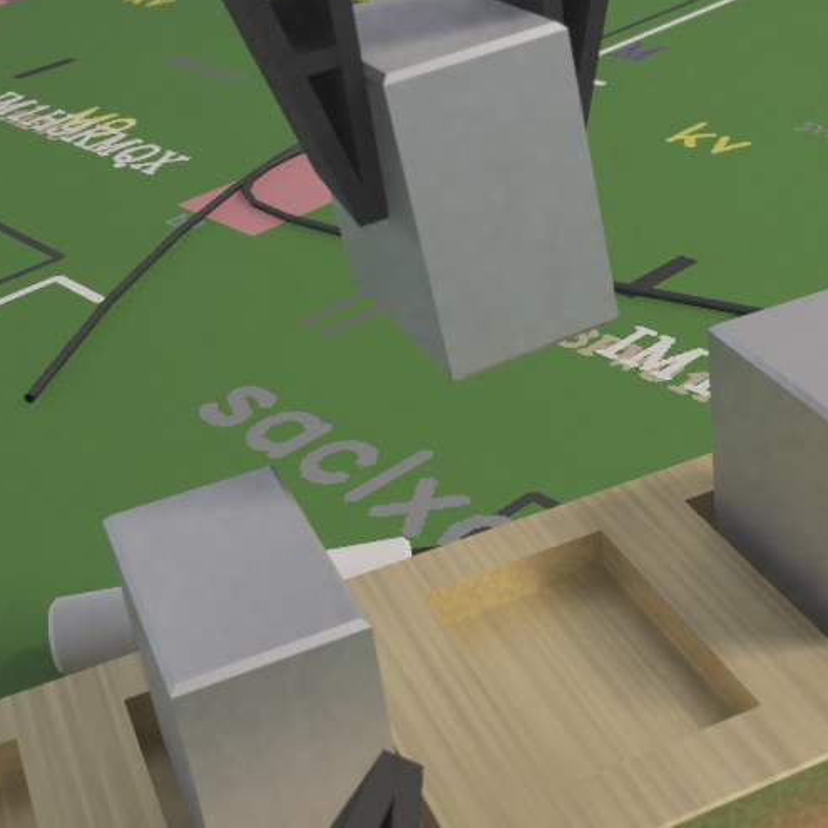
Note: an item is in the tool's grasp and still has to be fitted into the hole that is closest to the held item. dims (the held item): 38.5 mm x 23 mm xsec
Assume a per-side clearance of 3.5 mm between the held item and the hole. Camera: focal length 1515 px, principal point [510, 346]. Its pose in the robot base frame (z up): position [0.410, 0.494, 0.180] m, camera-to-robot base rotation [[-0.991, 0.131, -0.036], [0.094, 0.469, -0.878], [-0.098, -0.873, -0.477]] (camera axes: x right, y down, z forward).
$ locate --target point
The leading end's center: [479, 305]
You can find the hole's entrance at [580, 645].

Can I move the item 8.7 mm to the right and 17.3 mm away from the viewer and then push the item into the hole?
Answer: Not yet. That move goes the wrong way. Tilt the item's tail end 5 degrees to the right and 2 degrees toward the viewer, pivoting on its leading end. Move the item 8.7 mm to the right and 17.3 mm toward the viewer. Then push it straight in.
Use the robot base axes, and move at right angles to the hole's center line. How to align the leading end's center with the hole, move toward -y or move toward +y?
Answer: +y
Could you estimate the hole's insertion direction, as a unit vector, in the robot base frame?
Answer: [0.00, 0.00, -1.00]
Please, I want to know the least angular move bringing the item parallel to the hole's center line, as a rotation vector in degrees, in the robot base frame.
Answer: [-3, -5, 0]
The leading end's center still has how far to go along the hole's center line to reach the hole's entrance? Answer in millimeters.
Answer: 45.7 mm
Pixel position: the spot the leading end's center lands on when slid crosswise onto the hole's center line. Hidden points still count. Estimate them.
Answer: [552, 360]
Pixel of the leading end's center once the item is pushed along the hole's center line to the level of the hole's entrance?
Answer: [512, 576]
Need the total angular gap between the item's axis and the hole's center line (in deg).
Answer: 6 degrees
